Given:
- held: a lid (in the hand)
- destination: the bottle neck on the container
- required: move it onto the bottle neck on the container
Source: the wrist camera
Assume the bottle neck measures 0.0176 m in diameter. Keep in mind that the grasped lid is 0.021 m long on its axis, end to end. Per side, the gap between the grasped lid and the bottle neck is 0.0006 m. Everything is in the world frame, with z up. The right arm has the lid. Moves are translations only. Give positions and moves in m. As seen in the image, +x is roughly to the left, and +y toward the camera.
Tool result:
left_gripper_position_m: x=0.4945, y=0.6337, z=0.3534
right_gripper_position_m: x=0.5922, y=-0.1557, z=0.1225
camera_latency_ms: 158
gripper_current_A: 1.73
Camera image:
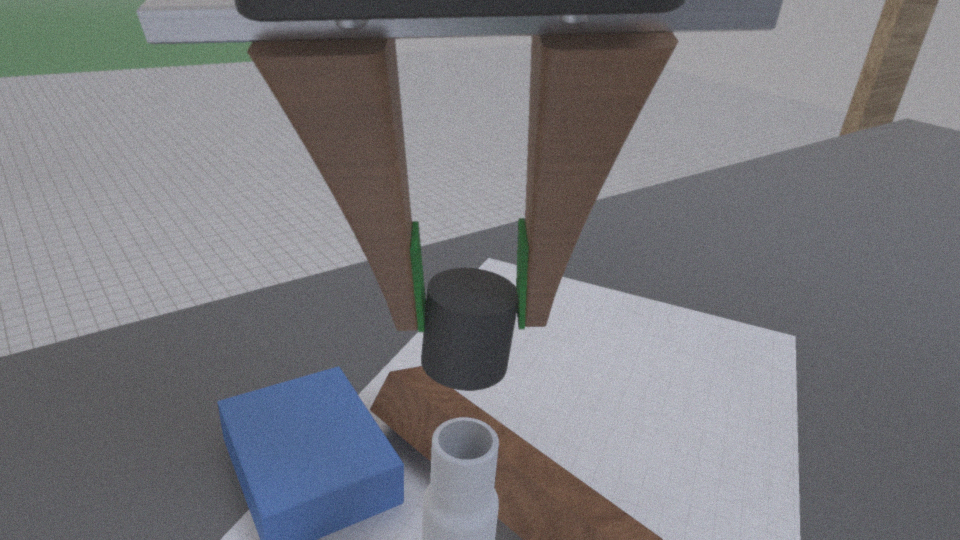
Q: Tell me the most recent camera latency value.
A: 158 ms
